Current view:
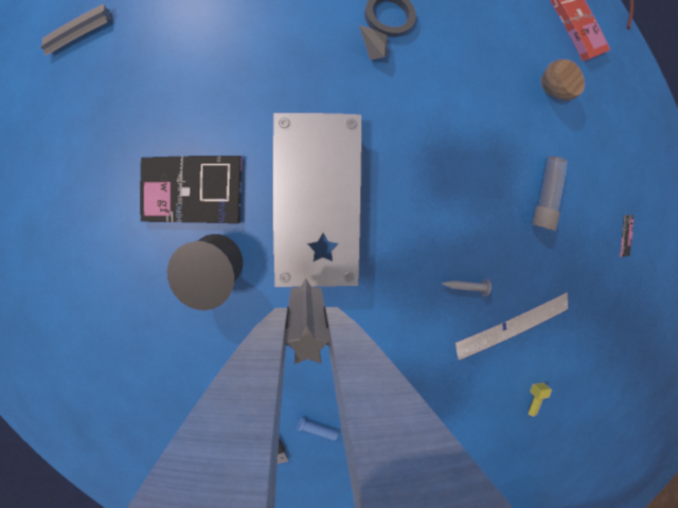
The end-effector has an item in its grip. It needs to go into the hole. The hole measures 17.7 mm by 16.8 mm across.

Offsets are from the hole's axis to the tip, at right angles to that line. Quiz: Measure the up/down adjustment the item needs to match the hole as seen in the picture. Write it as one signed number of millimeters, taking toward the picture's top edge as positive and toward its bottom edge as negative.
+17 mm

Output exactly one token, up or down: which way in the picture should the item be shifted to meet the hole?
up

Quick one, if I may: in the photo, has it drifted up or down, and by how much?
Down, 17 mm

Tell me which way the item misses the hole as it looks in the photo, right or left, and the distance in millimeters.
Left, 10 millimeters

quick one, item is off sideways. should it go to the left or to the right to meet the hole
to the right

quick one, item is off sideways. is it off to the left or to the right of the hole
to the left
